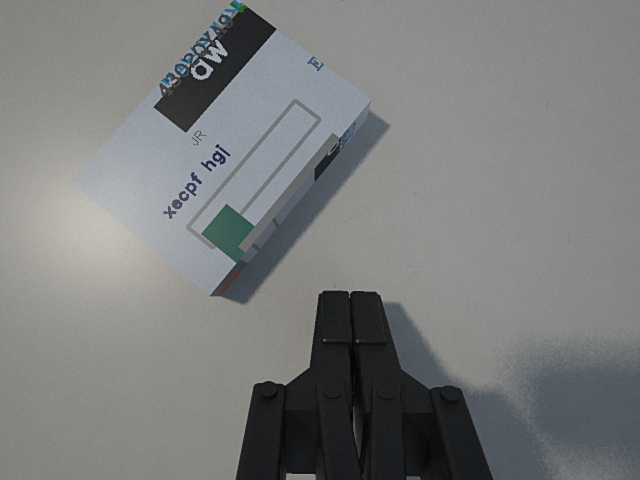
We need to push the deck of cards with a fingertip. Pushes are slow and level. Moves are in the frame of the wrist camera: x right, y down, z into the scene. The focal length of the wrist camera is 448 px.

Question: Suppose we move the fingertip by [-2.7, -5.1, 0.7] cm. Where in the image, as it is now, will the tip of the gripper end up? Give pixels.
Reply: [269, 172]

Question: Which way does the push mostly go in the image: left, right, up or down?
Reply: up

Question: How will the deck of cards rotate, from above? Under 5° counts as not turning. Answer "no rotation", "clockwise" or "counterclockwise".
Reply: counterclockwise

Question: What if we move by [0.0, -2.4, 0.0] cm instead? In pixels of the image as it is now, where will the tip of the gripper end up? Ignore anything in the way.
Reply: [347, 251]

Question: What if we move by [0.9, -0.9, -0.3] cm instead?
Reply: [376, 297]
